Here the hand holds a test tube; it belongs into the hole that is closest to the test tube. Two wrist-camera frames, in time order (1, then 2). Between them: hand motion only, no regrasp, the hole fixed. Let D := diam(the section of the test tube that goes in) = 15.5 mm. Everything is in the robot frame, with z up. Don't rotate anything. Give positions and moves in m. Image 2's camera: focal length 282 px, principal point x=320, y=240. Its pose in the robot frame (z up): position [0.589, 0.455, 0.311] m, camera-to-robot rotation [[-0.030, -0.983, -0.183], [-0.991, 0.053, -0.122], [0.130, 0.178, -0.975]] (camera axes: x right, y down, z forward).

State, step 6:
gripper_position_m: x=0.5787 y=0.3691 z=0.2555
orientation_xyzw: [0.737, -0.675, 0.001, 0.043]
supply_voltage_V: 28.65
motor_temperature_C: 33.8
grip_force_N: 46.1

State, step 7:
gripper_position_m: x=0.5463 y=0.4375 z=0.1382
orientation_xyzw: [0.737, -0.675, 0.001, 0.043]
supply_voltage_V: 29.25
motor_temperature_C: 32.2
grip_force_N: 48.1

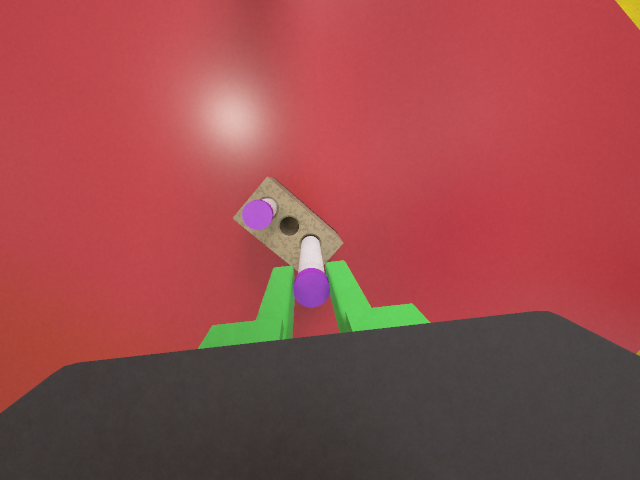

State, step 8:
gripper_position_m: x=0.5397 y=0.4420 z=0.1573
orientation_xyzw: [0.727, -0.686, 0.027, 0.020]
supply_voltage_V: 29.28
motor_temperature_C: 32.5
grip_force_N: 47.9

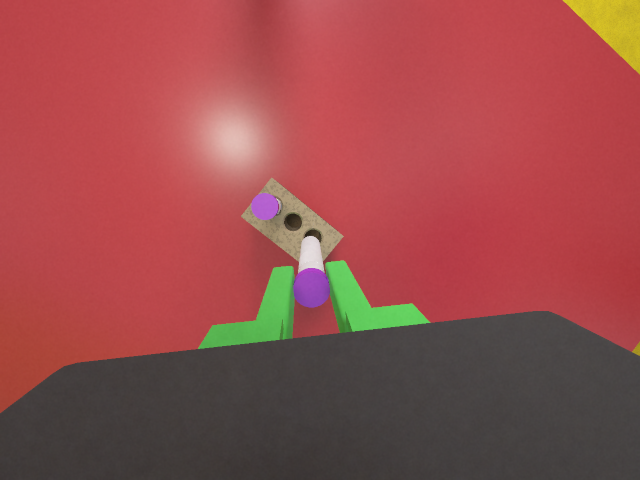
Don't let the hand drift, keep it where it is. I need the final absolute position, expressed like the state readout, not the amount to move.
x=0.5397 y=0.4420 z=0.1573
